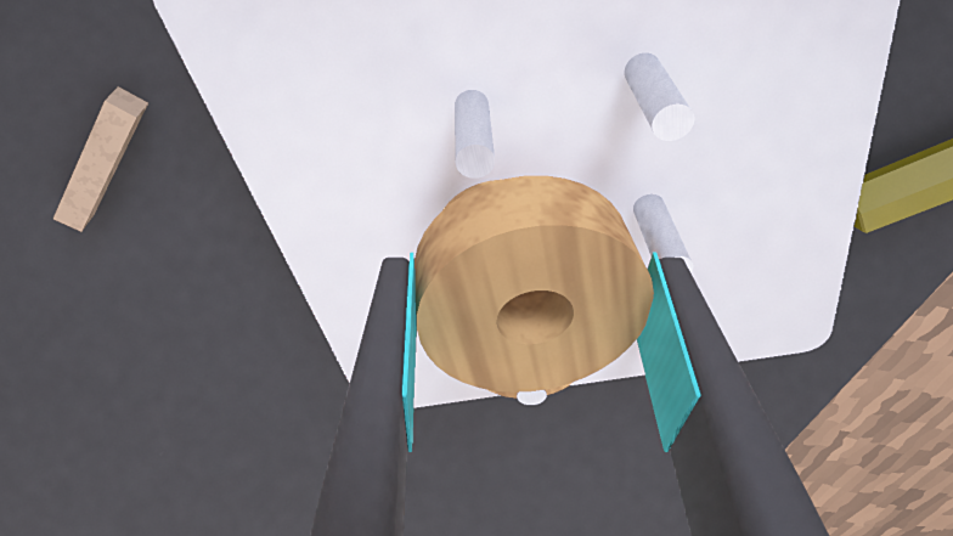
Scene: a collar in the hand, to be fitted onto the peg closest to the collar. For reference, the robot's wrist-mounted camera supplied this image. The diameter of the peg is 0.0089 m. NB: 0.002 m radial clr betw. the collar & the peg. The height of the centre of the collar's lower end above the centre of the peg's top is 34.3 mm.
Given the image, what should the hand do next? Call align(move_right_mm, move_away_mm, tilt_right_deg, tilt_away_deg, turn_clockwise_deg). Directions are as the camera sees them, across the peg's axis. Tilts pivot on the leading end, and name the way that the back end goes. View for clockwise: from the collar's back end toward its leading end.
align(-7.1, -1.2, -4, -1, 0)

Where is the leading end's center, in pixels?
(521, 264)

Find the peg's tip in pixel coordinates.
(475, 161)

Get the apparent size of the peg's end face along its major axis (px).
40

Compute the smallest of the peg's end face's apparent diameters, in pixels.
33

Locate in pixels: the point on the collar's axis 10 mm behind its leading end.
(531, 303)

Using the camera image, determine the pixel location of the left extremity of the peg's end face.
(455, 163)

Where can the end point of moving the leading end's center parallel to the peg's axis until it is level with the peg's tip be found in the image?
(507, 162)

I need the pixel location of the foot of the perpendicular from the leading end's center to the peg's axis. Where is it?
(481, 263)

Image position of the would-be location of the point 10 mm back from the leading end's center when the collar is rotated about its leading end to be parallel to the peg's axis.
(527, 303)
